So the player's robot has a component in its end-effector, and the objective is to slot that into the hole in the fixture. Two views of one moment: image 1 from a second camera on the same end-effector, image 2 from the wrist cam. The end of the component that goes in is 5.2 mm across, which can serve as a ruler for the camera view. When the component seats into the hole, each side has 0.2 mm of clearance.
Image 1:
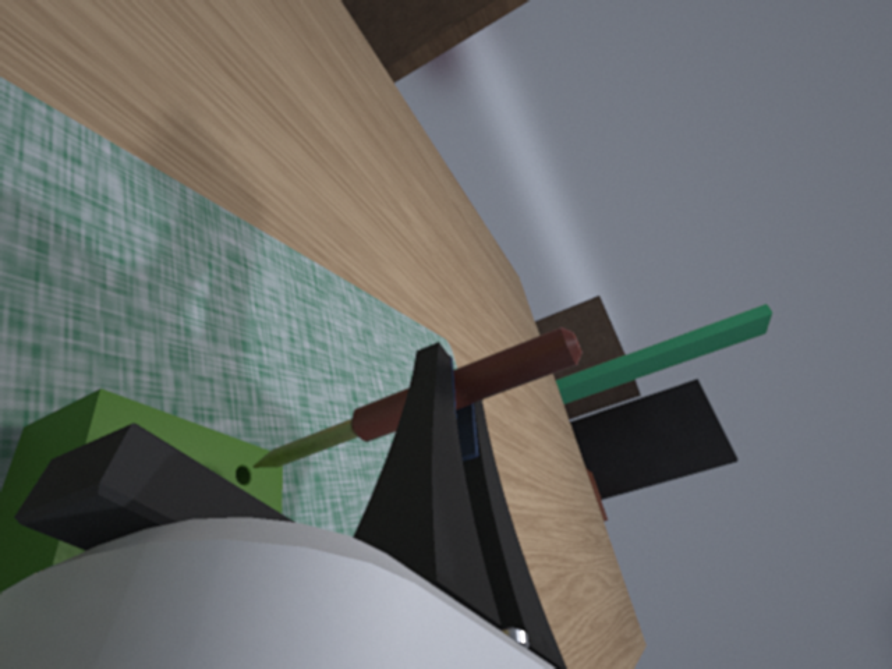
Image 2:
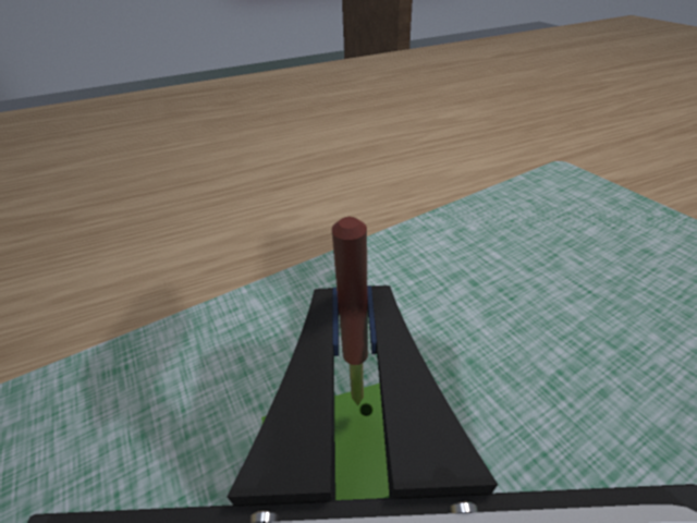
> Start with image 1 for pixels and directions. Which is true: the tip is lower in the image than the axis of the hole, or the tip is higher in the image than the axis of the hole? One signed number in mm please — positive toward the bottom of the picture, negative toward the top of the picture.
-1.2
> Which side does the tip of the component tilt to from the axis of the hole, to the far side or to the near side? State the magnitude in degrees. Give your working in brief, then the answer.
If it were straight, the component would be seen about 48° from end-on
It's seen about 48° from end-on
Its tail end leans 48 - 48 = 0°
Answer: 0 deg
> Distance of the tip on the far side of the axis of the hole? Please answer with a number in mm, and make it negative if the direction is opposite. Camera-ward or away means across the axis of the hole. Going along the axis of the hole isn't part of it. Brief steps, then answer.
Image 1: tip at (253,466), hole at (243,475)
Image 2: tip at (357,404), hole at (366,409)
Let g be the gap along the axis, d the offset away from image 1's camera, and s the offset downward in image 1
s ≈ -1.2 mm
In image 1 it looks 3.1 mm out along the axis: 0.74 g + 0.68 d = 3.1
In image 2 it looks -3.4 mm across the axis (right is positive): 0.69 d + 0.72 s = -3.4
Solving: g = 7.6 mm, d = -3.7 mm
Answer: -3.7
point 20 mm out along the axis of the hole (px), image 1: (298,454)
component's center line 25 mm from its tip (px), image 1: (326,438)
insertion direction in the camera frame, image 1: [-0.88, 0.37, 0.29]
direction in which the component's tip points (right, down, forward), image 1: [-0.88, 0.37, 0.29]
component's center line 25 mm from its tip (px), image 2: (356,372)
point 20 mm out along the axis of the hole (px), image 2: (365,385)
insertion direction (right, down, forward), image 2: [0.04, 0.74, 0.67]
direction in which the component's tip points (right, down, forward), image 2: [0.04, 0.74, 0.67]
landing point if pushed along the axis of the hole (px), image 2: (358,413)
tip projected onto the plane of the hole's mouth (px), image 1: (233,474)
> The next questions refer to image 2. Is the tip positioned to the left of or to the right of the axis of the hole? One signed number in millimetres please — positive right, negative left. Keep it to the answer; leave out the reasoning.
-3.4
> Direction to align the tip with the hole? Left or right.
right
